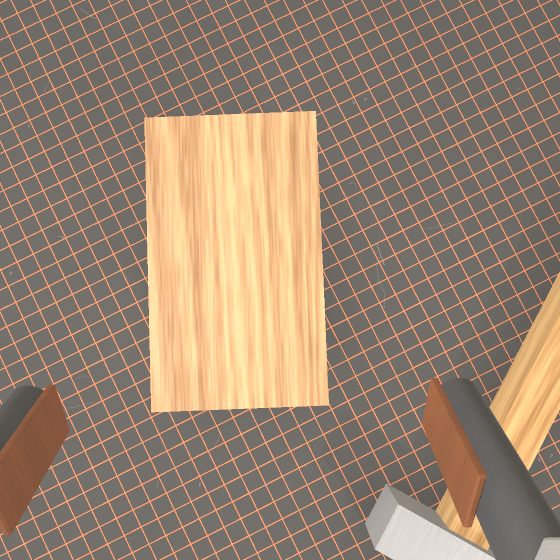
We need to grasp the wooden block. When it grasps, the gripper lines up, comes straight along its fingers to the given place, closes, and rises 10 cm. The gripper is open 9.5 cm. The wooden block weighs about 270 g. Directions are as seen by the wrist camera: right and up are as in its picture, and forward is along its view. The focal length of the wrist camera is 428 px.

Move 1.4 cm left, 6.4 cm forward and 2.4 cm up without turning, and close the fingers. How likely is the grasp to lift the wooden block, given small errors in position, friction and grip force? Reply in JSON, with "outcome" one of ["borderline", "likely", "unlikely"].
{"outcome": "likely"}
